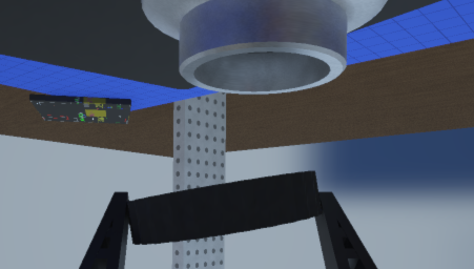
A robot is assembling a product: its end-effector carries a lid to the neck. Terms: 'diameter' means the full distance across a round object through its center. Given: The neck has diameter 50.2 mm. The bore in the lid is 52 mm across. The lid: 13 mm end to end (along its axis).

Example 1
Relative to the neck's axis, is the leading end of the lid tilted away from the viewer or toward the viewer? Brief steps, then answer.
If it were straight, the lid would be seen about 87° from end-on
It's seen about 88° from end-on
Its back end leans 88 - 87 = 1° away from the viewer, so its leading end points toward the viewer
=> Toward

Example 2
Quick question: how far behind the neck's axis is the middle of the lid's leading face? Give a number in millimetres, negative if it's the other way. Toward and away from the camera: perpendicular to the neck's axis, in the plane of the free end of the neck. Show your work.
Leading end at (219, 187), neck at (260, 74)
Gap along the axis ≈ 34.8 mm
Pushed straight on, it lands at (220, 72)
Its miss has a component of 3.1 px toward the viewer
Scale that way ≈ 0.97 px/mm
Offset = 3.1 / 0.97 = 3.2 mm
=> -3.2
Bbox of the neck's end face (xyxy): [182, 47, 342, 94]
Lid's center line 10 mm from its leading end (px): (224, 219)
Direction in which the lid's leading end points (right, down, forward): [-0.16, -0.99, -0.03]
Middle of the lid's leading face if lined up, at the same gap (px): (259, 188)
